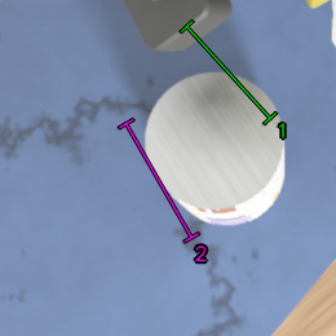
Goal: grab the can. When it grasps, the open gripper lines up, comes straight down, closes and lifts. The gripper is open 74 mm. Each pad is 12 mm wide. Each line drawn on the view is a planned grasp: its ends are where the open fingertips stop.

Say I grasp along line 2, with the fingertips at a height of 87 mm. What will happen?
It slips out as the fingers close.
